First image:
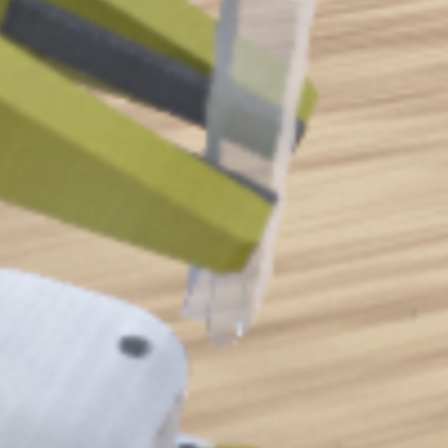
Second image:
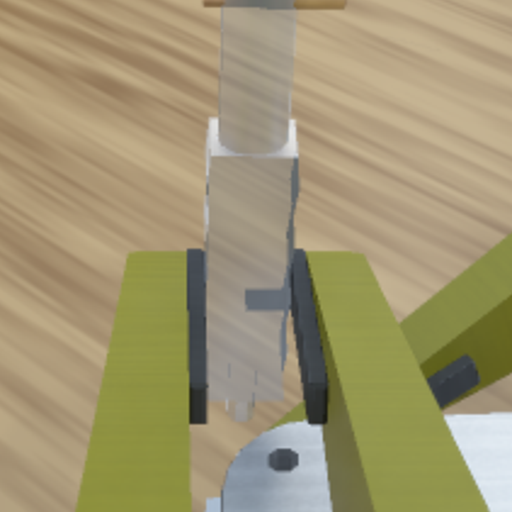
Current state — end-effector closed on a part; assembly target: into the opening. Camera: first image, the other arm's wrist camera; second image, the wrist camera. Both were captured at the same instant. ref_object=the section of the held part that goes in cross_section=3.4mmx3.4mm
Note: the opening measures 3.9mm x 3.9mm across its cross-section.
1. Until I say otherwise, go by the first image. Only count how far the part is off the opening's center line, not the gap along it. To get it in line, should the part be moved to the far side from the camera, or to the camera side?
To the camera side, 4 mm.
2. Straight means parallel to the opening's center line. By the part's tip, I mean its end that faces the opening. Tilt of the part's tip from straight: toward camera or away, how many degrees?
Away, 6°
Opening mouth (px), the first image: [135, 346]
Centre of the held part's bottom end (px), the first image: [221, 338]
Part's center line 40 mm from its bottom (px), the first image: [266, 17]
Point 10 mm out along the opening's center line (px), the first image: [148, 271]
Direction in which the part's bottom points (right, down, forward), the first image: [0.05, 0.71, 0.70]
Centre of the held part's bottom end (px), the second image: [240, 412]
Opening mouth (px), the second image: [283, 460]
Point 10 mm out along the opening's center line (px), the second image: [278, 403]
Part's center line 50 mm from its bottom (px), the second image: [254, 101]
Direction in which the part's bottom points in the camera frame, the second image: [-0.02, 0.75, 0.66]
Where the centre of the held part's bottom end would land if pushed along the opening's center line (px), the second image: [240, 414]
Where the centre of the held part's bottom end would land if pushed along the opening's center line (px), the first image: [221, 340]
